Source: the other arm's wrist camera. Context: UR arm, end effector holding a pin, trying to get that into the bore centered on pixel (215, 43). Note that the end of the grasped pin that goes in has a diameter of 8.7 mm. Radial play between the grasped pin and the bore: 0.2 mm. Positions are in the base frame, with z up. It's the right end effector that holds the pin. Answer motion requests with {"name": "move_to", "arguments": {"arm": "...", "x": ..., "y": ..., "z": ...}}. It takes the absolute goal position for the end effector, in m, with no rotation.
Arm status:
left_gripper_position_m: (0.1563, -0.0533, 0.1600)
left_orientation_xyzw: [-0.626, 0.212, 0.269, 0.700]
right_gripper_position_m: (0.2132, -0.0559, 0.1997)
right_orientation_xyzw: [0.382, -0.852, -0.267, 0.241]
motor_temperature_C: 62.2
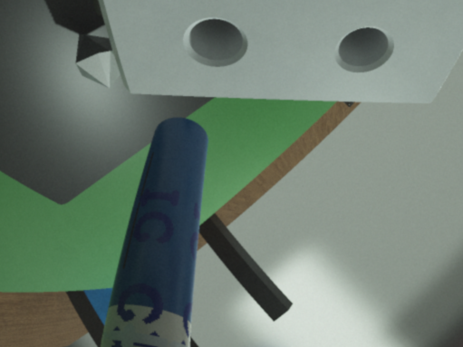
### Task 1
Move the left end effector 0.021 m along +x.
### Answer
{"name": "move_to", "arguments": {"arm": "left", "x": 0.1773, "y": -0.0533, "z": 0.1600}}
